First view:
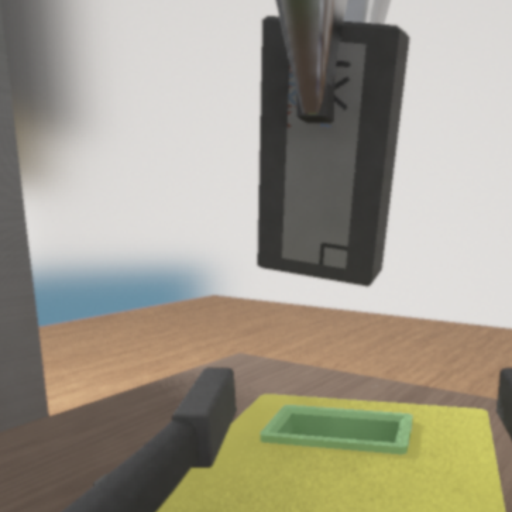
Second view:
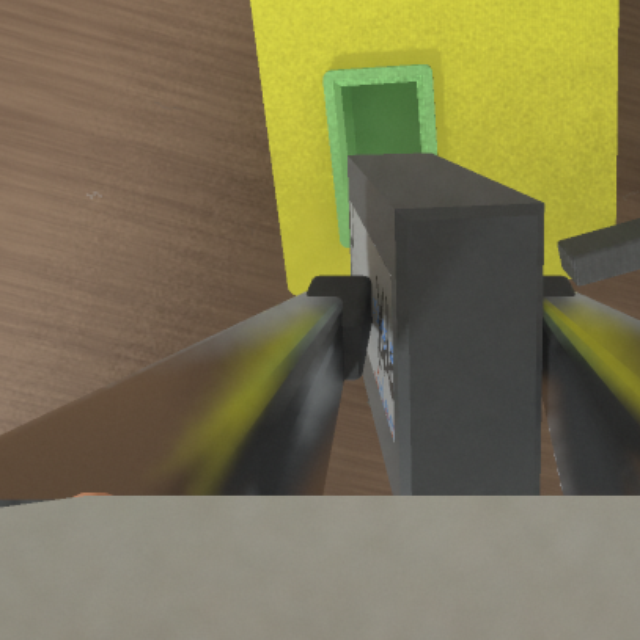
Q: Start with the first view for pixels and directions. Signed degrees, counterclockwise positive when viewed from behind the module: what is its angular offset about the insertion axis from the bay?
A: -4
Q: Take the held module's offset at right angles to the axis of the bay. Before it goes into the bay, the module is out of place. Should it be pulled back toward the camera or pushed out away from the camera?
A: Pushed out
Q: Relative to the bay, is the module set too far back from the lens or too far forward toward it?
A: Too far forward toward the lens, 2 mm.
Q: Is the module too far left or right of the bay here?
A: left
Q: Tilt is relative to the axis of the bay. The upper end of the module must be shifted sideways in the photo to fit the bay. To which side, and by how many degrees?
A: Left, 4°
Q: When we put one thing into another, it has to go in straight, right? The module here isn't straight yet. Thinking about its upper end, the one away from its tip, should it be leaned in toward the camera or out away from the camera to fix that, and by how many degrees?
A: Out away from the camera, 12 degrees.
